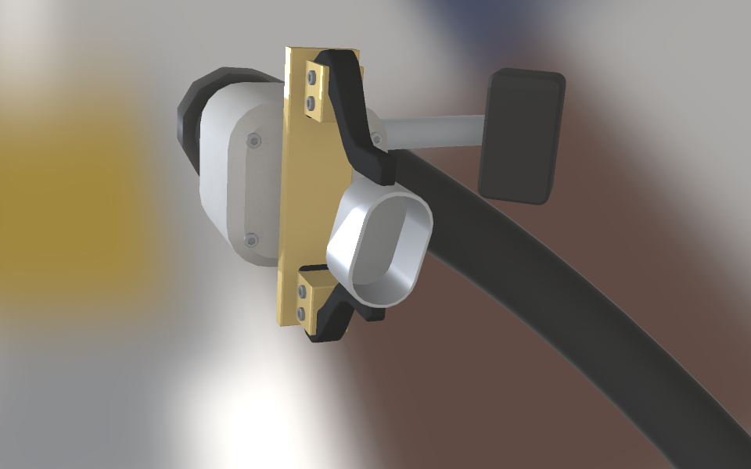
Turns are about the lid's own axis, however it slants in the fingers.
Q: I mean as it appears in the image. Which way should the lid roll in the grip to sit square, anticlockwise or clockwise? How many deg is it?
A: Anticlockwise, 13°
